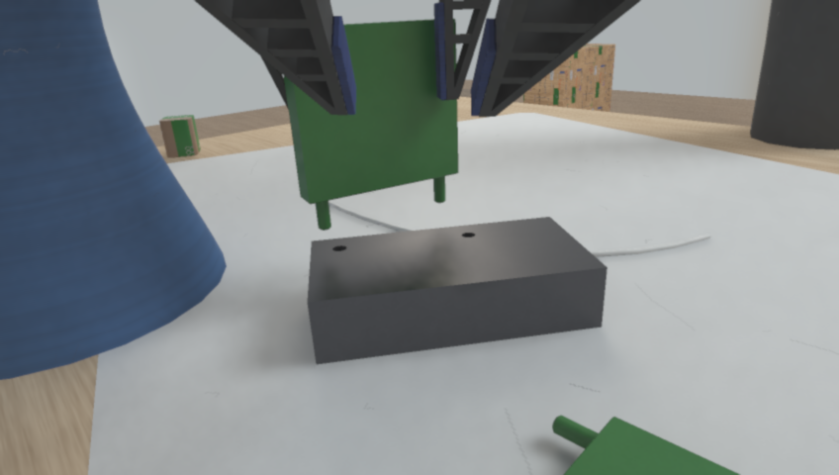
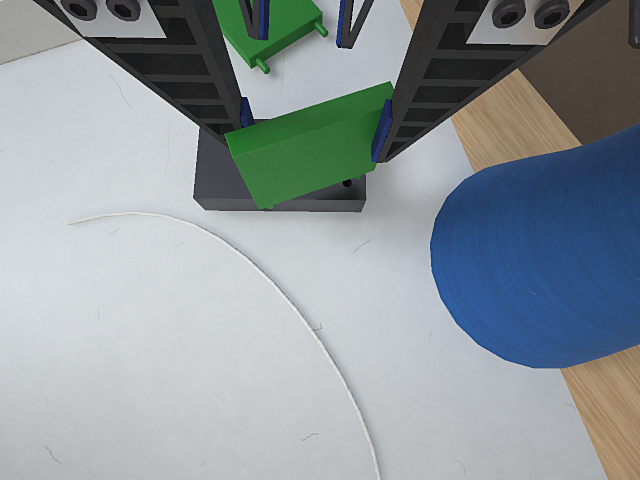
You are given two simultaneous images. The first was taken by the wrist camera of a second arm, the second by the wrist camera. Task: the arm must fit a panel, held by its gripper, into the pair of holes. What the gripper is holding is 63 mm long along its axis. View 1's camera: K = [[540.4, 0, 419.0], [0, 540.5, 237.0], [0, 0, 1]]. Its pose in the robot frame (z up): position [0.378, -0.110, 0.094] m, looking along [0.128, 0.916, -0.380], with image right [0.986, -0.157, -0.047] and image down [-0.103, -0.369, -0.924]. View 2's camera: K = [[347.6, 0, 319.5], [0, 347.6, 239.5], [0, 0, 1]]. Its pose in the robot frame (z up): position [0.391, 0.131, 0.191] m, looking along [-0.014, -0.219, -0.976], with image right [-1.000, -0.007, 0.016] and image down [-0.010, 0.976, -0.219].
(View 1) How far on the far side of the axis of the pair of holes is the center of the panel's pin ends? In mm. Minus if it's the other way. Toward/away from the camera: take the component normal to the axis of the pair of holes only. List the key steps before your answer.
View 1: bottom at (385,214), pair of holes at (405,241)
View 2: bottom at (314,190), pair of holes at (303,182)
Let g be the gap along the axis, d the offset away from view 1's camera, and s the offset to the right in view 1
s ≈ -6.2 mm
In view 1 it looks 10.0 mm out along the axis: 0.92 g + 0.39 d + 0.01 s = 10.0
In view 2 it looks -4.3 mm out along the axis: 0.38 g - 0.91 d + 0.17 s = -4.3
Solving: g = 8.0 mm, d = 6.9 mm
Answer: 6.9

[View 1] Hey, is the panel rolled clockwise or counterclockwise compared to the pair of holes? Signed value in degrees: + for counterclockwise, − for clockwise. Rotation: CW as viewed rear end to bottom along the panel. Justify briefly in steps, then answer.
Across its bottom, its midline runs from (318,229) to (444,200)
Matched to the pair of holes, that would run from (314,221) to (454,207)
So it's rolled about 21° counterclockwise
Answer: 21

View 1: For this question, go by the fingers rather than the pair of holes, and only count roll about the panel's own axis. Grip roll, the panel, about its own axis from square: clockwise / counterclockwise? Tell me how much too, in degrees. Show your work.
Across its bottom, its midline runs from (318,229) to (444,200)
Square in the fingers, that would run from (314,221) to (454,207)
So it's rolled about 21° counterclockwise
Answer: 21° counterclockwise
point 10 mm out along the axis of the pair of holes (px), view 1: (403,214)
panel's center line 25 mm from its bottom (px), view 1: (380,144)
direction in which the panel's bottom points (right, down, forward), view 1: [0.05, 0.92, 0.38]
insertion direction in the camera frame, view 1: [0.05, 0.92, 0.38]
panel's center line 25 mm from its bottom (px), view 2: (314,168)
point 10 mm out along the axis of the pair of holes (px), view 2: (303,174)
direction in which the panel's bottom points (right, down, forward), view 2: [-0.02, 0.22, 0.97]
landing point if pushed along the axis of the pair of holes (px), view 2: (314,195)
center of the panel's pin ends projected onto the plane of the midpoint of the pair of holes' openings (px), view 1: (387,235)

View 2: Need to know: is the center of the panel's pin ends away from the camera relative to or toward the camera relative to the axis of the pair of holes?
toward

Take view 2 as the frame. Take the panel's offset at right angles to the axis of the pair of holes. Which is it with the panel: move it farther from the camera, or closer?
Move it farther from the camera, 7.7 mm.
